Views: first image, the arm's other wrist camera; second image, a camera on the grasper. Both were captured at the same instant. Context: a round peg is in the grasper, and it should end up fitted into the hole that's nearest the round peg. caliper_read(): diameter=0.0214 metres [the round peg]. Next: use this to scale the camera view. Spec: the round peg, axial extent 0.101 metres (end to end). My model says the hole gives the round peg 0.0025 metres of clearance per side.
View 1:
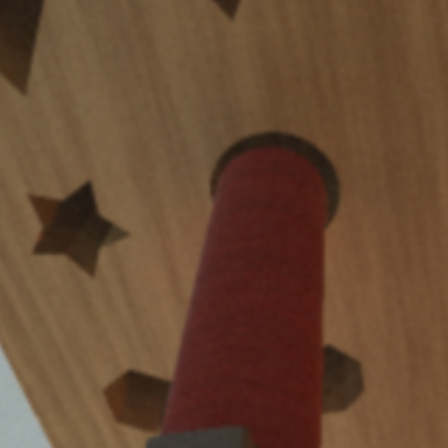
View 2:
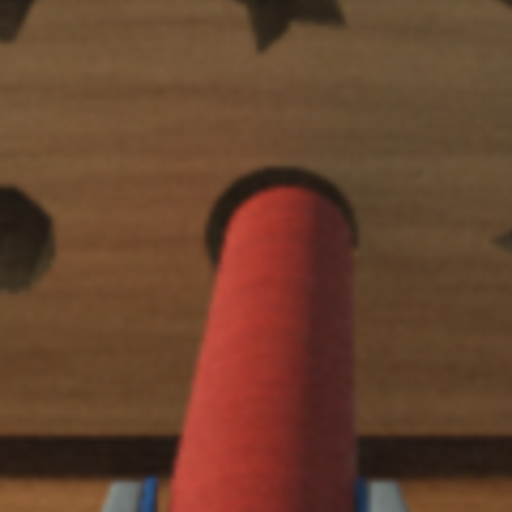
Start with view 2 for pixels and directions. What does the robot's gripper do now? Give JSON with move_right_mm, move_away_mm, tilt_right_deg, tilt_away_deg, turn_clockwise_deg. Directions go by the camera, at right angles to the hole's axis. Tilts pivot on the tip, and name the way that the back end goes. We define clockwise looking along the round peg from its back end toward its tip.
{"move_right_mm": -1.2, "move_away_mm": 0.0, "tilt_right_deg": 4, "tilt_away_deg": -1, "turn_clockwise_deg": 0}
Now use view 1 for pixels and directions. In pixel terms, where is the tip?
(271,195)
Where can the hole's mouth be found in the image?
(274,192)
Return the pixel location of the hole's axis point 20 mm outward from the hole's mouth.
(265,240)
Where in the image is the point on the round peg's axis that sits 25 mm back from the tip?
(262,267)
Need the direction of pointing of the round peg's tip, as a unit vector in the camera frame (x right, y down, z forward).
[0.03, -0.68, 0.73]
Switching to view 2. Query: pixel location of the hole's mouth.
(281,238)
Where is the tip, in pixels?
(289,247)
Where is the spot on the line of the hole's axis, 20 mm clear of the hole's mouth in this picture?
(284,285)
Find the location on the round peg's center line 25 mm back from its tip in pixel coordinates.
(283,312)
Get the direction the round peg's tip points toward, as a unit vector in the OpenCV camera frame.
[0.06, -0.52, 0.85]
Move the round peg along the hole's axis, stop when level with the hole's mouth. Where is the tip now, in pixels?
(289,238)
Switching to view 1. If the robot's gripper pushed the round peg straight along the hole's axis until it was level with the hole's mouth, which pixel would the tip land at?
(273,186)
